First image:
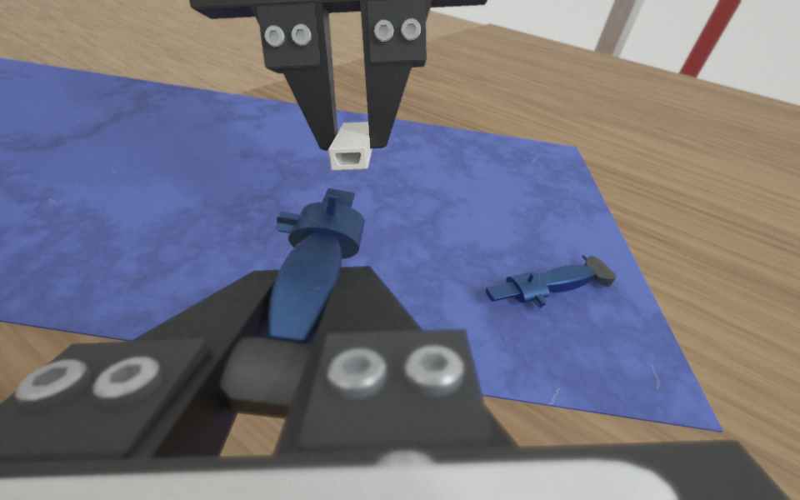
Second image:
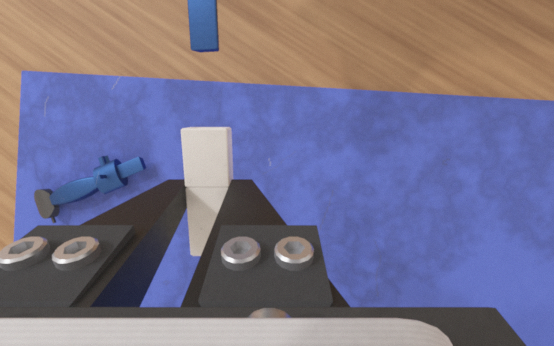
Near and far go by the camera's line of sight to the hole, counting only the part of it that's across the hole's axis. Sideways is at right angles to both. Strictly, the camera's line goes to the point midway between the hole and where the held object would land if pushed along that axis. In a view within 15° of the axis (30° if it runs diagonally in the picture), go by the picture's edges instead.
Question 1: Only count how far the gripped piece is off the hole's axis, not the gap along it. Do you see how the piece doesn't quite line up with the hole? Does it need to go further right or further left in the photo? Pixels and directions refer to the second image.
It needs to go further left.
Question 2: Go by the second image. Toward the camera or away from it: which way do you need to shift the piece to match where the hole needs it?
Toward
